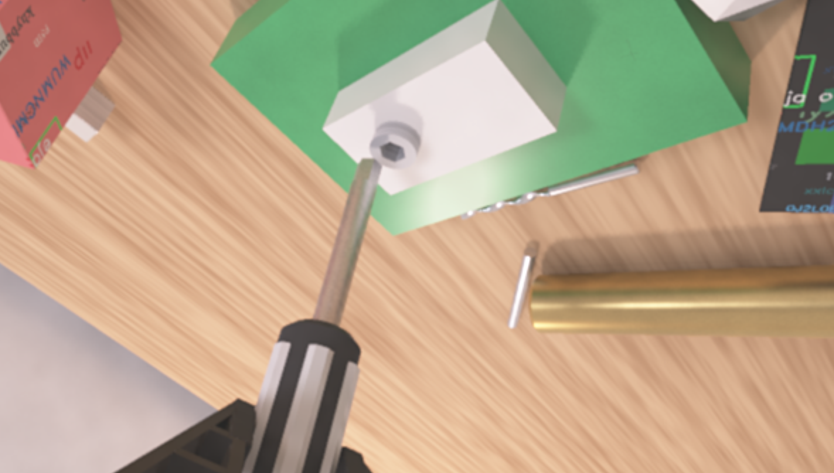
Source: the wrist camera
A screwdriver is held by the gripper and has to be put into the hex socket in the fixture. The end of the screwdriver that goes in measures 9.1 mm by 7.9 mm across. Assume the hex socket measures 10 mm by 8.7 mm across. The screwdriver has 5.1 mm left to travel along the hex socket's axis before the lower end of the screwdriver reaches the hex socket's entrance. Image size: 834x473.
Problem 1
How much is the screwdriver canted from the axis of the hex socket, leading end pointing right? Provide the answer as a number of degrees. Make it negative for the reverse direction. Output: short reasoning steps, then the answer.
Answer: Leading end at (370, 164)
50 mm back along its center line: (336, 284)
If it were straight, that would be at (325, 278)
The difference has a component of 12.3 px right
At about 3.11 px/mm, that's 12.3 / 3.11 = 4.0 mm
Its back end leans asin(4.0 / 50) = 5° that way, so its leading end points left
=> -5

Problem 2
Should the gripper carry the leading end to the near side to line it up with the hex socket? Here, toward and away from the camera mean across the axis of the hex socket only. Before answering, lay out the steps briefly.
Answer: Leading end at (370, 164), hex socket at (392, 152)
Gap along the axis ≈ 5.1 mm
Pushed straight in, it lands at (374, 153)
Its miss has a component of 7.7 px to the far side
Scale that way ≈ 1.94 px/mm
Offset = 7.7 / 1.94 = 4.0 mm
=> Yes

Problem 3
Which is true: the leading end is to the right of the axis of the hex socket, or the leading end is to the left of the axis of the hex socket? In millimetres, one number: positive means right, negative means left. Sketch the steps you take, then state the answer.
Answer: Leading end at (370, 164), hex socket at (392, 152)
Gap along the axis ≈ 5.1 mm
Pushed straight in, it lands at (374, 153)
Its miss has a component of 16.4 px left
Scale that way ≈ 2.84 px/mm
Offset = 16.4 / 2.84 = 5.8 mm
=> -5.8

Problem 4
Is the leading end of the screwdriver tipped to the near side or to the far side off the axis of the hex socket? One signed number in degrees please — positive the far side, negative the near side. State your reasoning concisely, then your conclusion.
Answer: Leading end at (370, 164)
50 mm back along its center line: (336, 284)
If it were straight, that would be at (325, 278)
The difference has a component of 2.6 px to the far side
At about 1.56 px/mm, that's 2.6 / 1.56 = 1.7 mm
Its back end leans asin(1.7 / 50) = 2° that way, so its leading end points to the near side
=> -2

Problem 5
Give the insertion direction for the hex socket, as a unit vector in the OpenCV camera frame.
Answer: [0.35, -0.83, 0.43]

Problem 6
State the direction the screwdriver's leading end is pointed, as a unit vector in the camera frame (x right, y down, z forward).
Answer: [0.28, -0.87, 0.41]

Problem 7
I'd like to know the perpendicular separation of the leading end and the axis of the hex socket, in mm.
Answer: 7.0
